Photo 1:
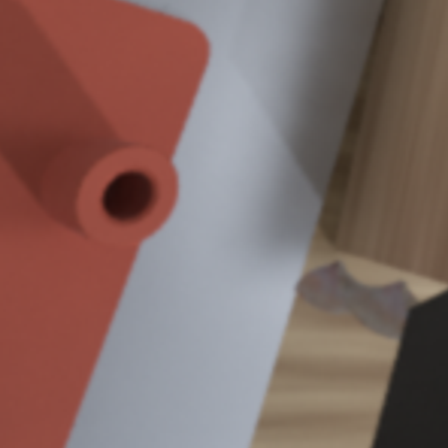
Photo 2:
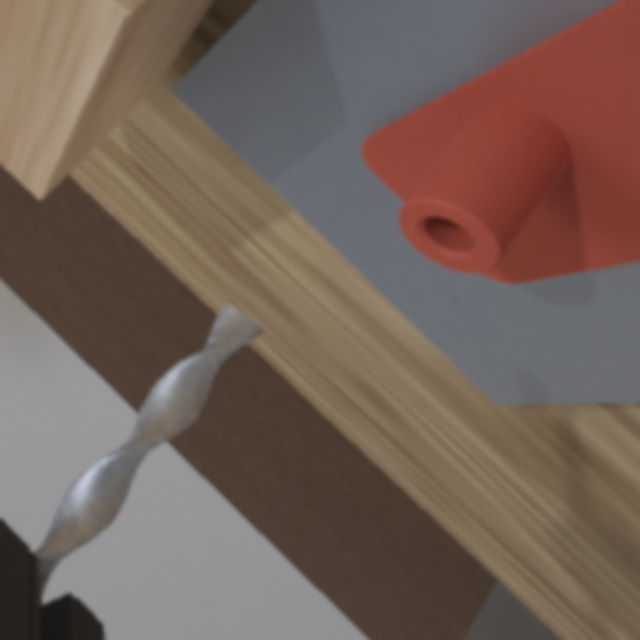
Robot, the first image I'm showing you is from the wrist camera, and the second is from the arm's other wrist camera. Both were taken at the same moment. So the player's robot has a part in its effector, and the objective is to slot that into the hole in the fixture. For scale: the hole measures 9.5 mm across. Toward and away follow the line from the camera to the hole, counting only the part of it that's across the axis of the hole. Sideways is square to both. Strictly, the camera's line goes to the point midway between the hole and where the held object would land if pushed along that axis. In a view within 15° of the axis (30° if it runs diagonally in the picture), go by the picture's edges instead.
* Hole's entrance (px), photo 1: (129, 195)
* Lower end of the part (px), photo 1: (315, 279)
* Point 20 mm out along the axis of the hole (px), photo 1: (162, 206)
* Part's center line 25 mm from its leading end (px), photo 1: (388, 306)
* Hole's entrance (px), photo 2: (446, 237)
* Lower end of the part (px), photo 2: (243, 317)
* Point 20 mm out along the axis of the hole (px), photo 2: (391, 312)
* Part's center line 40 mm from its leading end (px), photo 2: (88, 506)
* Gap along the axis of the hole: 44 mm
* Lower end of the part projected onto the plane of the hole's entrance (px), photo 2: (382, 149)
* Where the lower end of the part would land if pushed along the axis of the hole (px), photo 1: (221, 244)
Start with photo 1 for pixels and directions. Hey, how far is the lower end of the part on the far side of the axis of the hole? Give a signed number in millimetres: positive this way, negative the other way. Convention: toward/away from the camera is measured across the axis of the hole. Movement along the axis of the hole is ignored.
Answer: 22
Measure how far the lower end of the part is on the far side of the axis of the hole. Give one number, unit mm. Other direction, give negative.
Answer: 22
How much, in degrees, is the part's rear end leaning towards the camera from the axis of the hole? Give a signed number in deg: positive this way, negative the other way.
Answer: 0
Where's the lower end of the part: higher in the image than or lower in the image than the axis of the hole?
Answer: Lower
